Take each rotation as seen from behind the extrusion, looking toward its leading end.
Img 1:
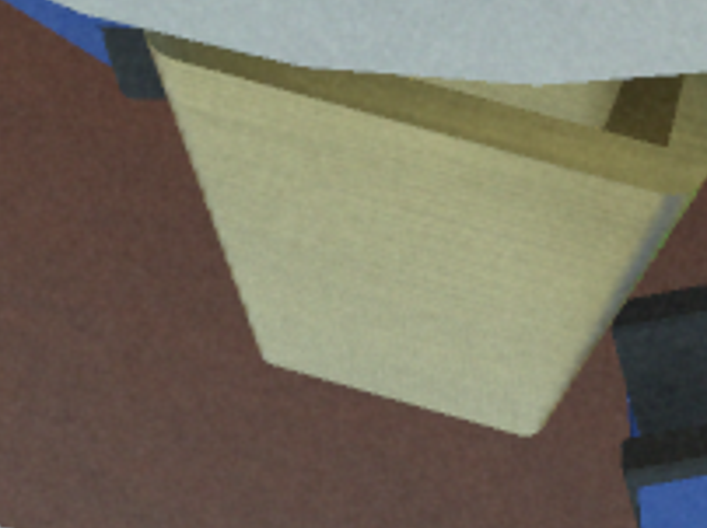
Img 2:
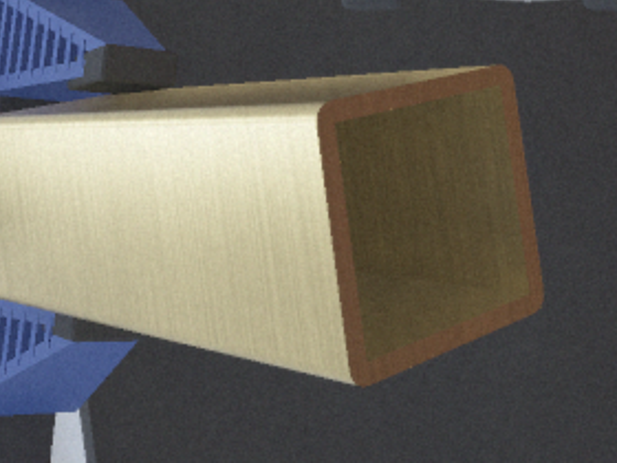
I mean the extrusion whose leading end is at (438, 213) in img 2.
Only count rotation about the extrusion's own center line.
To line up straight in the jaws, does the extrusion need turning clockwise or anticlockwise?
Anticlockwise
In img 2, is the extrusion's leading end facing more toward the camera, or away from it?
Toward
